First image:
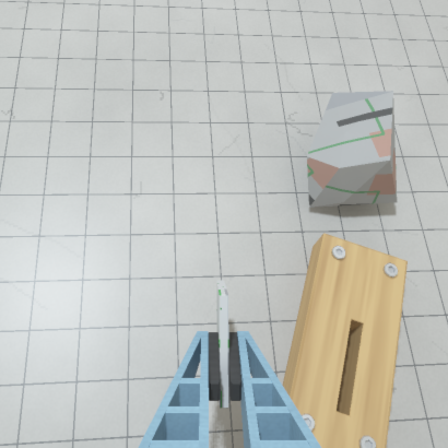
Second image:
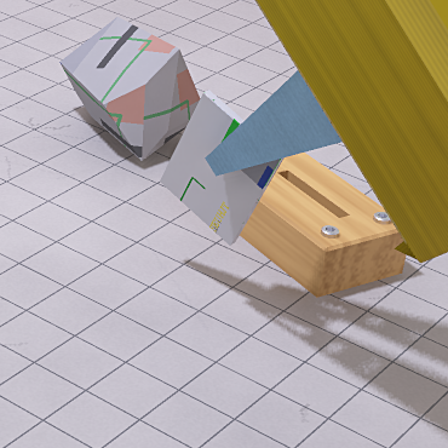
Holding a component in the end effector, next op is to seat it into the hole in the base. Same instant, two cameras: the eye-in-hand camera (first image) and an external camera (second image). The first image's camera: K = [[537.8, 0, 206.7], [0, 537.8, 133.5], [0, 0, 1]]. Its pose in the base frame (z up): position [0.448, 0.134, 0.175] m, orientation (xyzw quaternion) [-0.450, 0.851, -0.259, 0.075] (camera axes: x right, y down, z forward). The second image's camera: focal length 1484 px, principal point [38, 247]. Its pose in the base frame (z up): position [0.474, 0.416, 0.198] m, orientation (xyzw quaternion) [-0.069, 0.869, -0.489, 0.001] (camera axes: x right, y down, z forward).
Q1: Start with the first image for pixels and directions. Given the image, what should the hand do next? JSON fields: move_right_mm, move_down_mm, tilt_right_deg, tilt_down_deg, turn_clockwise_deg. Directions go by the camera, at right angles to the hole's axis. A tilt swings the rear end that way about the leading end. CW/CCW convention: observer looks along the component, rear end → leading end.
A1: {"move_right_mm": 37.9, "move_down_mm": 9.5, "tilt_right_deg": 6, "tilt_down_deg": -21, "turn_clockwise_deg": 19}
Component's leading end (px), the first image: [220, 324]
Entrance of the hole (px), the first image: [350, 365]
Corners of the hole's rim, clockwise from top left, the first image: [351, 319], [363, 323], [349, 415], [336, 411]
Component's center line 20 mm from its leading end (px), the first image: [222, 339]
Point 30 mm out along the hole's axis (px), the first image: [392, 347]
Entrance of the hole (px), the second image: [313, 192]
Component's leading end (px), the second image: [196, 212]
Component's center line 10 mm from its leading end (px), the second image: [210, 185]
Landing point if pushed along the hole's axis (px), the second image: [194, 227]
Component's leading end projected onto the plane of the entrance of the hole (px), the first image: [218, 327]
